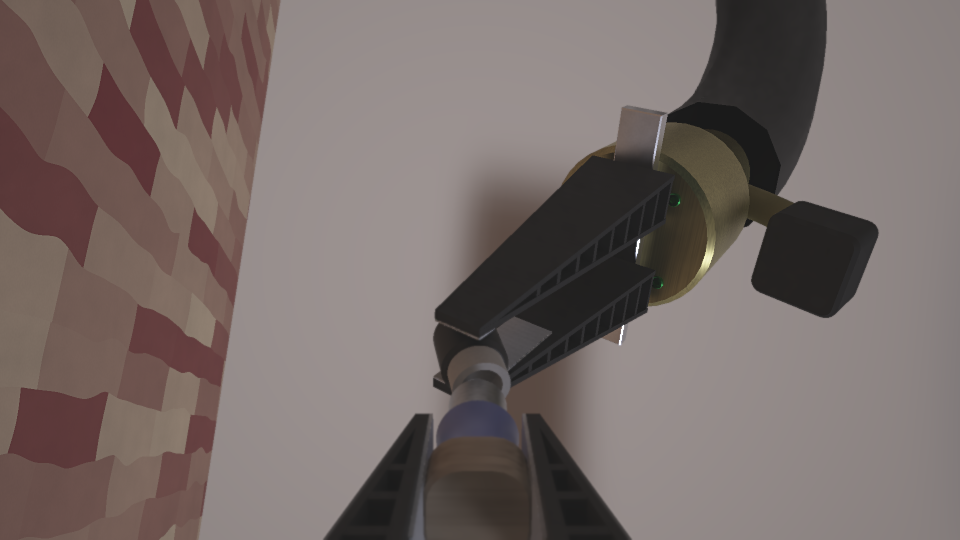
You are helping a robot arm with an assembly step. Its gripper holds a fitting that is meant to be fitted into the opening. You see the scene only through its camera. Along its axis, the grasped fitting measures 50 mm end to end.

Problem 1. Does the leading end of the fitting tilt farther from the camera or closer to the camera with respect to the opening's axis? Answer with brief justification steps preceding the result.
If it were straight, the fitting would be seen about 40° from end-on
It's seen about 22° from end-on
Its tail end leans 40 - 22 = 18° closer to the camera, so its leading end points farther from the camera
So: Farther

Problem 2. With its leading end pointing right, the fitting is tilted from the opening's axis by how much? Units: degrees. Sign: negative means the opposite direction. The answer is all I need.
+7

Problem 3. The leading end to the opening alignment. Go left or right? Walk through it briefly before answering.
Leading end at [477, 396], opening at [481, 387]
Gap along the axis ≈ 3.5 mm
Pushed straight in, it lands at [474, 387]
Its miss has a component of 6.6 px left
Scale that way ≈ 4.12 px/mm
Offset = 6.6 / 4.12 = 1.6 mm
So: Right

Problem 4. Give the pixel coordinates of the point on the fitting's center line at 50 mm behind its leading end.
[477, 517]

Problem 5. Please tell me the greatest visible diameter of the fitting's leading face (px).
37 px

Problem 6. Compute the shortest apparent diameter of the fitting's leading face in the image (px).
35 px

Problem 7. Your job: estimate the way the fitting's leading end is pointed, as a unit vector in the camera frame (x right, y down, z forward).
[0.00, -0.19, 0.98]

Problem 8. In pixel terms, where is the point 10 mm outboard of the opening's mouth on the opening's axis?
[490, 414]
